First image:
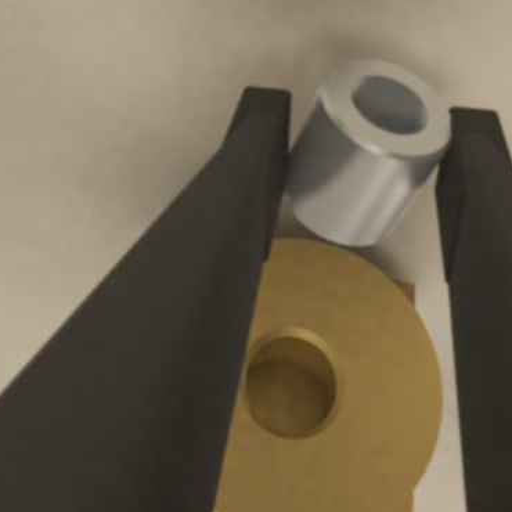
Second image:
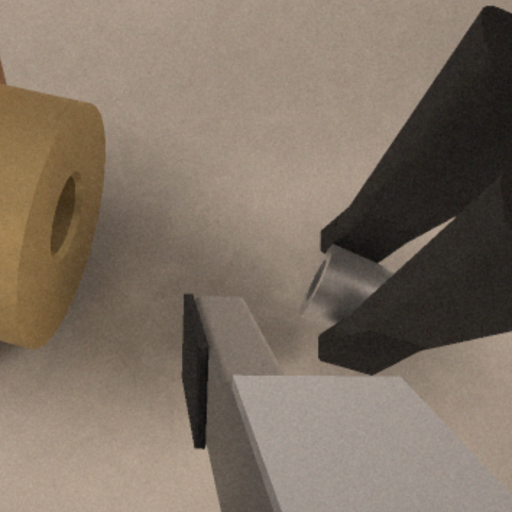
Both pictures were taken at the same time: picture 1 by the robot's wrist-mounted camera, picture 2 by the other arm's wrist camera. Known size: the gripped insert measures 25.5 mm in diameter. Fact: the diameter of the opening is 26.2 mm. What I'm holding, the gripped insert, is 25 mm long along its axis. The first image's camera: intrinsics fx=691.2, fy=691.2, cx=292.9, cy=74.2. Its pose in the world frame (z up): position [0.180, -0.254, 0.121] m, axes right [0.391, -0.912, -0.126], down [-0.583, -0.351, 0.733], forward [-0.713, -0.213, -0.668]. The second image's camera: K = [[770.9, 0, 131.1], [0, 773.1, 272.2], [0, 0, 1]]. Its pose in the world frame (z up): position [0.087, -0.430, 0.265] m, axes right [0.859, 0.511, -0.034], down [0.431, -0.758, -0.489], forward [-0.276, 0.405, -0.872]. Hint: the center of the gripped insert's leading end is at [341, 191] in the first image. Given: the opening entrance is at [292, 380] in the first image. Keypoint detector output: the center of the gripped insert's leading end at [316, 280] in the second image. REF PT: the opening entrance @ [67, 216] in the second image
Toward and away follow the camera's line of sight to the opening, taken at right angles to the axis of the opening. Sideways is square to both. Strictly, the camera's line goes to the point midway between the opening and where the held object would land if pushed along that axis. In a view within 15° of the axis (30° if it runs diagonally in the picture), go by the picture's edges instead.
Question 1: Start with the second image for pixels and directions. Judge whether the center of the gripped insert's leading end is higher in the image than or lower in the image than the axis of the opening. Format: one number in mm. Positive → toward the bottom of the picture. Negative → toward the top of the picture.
+0.7

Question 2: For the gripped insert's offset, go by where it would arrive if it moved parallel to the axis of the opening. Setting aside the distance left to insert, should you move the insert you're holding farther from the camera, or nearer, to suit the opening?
Nearer

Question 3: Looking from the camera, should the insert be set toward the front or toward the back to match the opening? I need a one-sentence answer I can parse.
It should be set toward the front.

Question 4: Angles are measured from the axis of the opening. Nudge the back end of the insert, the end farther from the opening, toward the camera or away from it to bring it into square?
Toward the camera

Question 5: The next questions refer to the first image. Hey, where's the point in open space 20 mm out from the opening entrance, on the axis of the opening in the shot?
[305, 355]

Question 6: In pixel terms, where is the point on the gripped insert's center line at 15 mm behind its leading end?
[368, 142]

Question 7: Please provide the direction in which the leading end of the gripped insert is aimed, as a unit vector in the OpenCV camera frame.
[-0.30, 0.72, 0.62]

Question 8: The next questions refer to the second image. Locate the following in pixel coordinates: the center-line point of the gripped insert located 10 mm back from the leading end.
[344, 292]

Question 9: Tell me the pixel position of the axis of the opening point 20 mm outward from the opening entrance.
[125, 231]

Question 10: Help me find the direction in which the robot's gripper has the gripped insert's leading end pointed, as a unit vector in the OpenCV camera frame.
[-0.91, -0.41, 0.09]

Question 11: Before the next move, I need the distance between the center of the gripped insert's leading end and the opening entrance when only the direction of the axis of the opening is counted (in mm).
82.3

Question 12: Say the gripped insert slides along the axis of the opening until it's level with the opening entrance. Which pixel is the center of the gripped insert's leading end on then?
[75, 221]

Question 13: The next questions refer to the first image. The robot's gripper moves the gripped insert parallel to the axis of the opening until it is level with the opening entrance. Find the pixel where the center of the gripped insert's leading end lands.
[279, 340]
